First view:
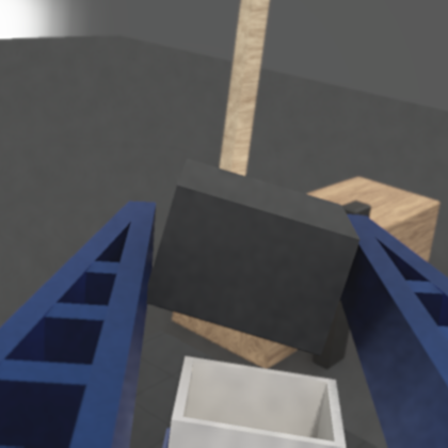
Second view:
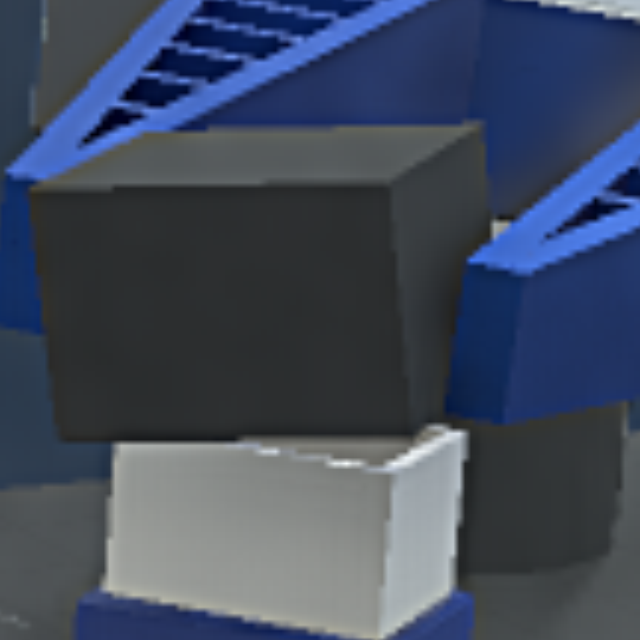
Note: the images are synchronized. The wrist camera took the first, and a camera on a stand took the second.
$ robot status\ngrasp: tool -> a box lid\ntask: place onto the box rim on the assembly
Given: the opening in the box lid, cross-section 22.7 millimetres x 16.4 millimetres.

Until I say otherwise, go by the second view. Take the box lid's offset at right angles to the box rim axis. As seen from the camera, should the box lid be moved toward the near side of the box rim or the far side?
far

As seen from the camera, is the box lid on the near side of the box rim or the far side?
near

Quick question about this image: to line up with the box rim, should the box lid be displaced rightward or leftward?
It should be displaced rightward.

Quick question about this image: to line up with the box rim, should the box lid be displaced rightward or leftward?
It should be displaced rightward.

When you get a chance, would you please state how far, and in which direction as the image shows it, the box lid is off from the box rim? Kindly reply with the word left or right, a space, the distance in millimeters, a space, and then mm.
left 0.7 mm

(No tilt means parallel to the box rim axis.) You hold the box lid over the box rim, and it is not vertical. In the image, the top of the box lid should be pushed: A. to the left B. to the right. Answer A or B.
B
